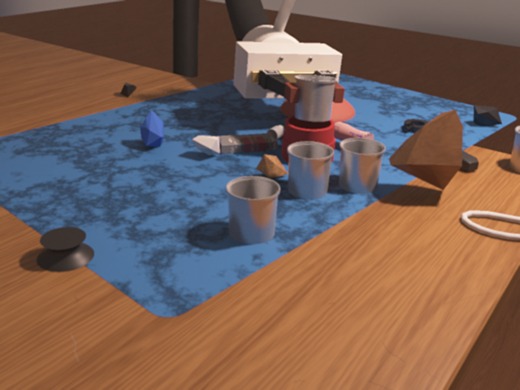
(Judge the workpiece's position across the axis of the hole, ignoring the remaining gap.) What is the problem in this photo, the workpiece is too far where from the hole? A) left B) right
B
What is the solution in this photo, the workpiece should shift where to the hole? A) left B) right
A
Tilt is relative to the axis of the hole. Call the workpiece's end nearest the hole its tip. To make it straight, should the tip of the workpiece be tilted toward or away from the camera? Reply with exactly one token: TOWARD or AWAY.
AWAY
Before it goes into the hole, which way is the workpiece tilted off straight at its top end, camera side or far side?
Far side
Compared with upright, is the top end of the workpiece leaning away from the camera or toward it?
away
